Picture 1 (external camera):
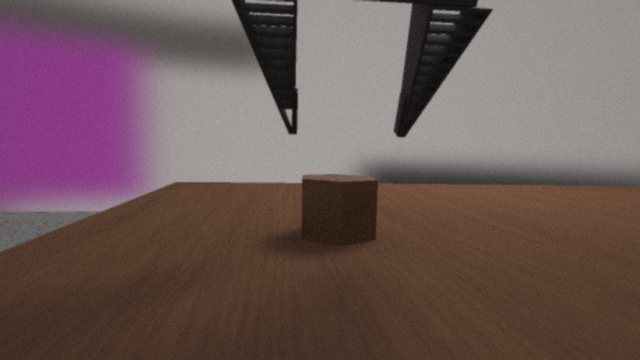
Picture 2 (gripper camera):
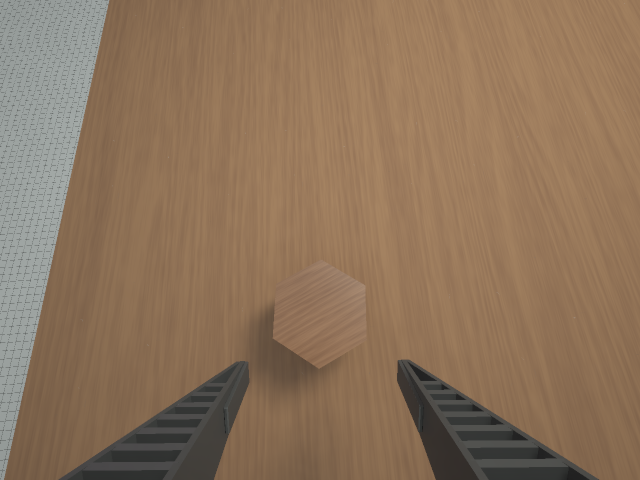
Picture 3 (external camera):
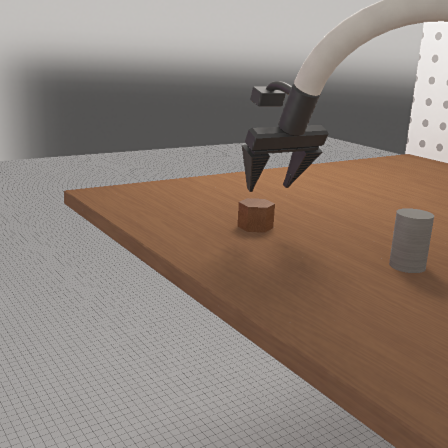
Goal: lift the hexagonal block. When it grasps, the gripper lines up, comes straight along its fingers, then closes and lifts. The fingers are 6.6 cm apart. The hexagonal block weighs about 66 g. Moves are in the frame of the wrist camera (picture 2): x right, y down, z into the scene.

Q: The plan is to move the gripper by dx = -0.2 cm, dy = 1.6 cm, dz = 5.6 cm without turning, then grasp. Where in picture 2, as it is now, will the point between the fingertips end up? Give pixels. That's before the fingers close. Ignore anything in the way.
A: (318, 353)

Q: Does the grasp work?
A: No

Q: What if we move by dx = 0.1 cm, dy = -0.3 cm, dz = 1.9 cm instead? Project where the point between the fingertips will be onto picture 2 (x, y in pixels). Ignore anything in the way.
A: (325, 348)

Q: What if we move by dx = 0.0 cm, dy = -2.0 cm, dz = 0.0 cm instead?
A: (322, 325)
